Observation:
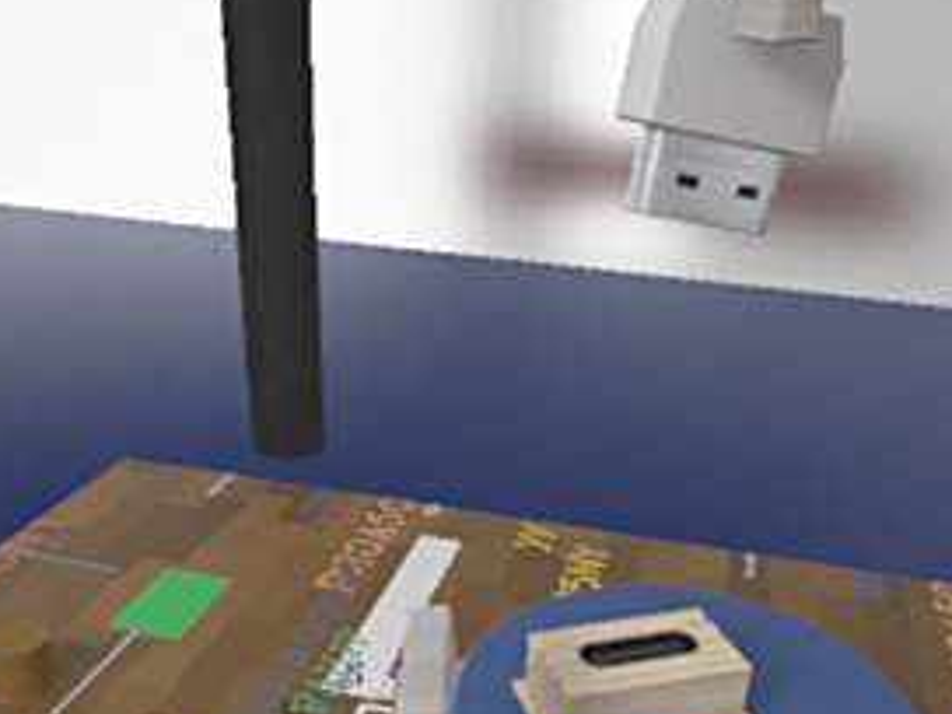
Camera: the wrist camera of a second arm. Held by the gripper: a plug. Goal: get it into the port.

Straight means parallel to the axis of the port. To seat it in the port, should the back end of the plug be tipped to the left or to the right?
left
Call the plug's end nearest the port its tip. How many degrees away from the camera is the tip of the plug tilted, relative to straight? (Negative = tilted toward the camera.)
-6°
